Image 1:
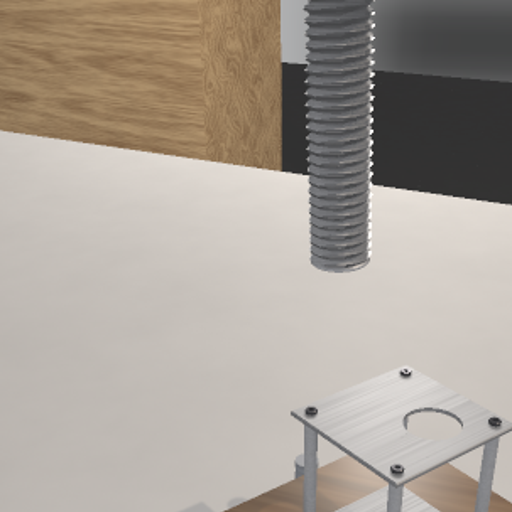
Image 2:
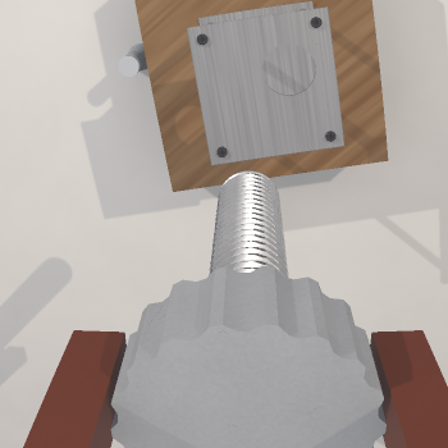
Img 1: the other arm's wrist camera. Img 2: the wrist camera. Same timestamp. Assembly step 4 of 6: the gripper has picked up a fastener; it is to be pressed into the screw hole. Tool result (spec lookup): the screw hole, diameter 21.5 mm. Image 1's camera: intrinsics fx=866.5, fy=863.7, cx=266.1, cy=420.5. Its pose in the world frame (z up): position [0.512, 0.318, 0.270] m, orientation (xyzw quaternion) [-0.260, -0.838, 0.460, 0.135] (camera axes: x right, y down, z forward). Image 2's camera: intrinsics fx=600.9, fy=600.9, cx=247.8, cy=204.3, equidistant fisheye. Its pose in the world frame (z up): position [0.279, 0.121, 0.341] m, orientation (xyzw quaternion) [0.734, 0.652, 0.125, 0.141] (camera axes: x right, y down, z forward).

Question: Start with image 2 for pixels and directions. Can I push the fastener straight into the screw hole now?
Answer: No. Tilt the fastener's back end 2 degrees toward the top of the picture, pivoting on its tip. Shift the fastener 16.4 mm to the right and 31.3 mm toward the top of the picture. Then guide it straight in.

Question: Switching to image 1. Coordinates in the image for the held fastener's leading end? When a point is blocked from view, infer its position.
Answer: (340, 260)

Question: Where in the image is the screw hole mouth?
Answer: (432, 423)

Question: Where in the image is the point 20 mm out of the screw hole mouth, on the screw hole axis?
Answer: (437, 375)

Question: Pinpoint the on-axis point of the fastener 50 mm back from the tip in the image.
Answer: (339, 100)

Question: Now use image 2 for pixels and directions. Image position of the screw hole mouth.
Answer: (289, 70)

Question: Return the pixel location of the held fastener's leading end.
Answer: (248, 198)

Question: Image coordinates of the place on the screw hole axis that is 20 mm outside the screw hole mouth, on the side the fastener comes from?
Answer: (292, 78)

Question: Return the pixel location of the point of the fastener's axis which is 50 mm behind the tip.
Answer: (248, 280)

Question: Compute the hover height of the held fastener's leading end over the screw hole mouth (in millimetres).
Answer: 62.9 mm

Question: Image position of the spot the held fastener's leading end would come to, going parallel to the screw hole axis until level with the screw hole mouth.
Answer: (248, 144)

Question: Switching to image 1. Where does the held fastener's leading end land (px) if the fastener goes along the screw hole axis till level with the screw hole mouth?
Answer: (334, 424)
